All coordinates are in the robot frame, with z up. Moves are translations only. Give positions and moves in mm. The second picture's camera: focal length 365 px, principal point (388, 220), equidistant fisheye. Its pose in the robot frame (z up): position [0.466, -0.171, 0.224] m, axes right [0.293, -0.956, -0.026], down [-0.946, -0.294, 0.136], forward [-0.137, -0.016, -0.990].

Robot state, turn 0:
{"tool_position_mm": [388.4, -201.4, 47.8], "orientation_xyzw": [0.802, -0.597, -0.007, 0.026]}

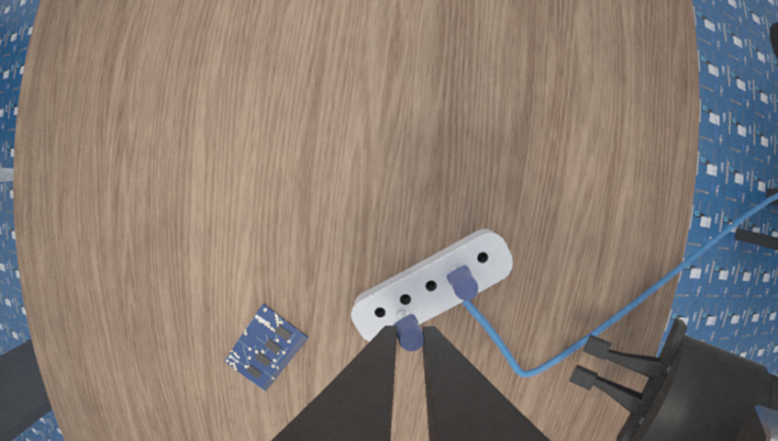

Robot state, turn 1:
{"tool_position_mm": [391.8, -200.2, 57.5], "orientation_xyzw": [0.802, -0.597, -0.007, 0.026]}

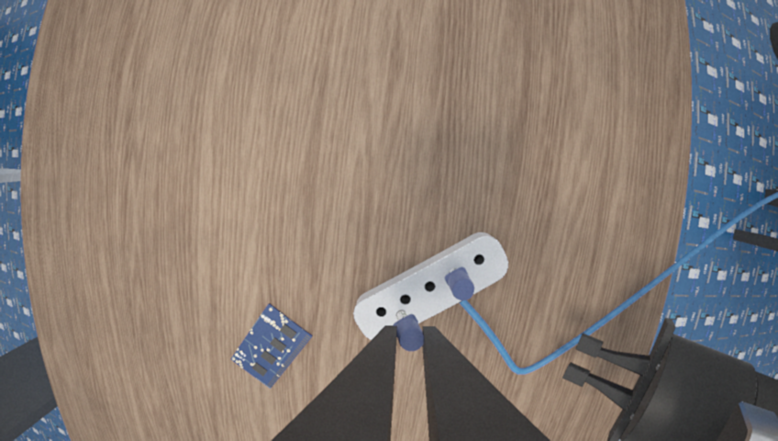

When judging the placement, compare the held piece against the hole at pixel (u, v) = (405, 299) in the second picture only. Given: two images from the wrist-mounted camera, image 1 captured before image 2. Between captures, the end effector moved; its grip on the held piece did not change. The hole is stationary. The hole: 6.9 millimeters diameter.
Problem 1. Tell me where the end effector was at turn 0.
[388.4, -201.4, 47.8]
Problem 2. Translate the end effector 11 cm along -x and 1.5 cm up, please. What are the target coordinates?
[281.8, -200.2, 72.5]
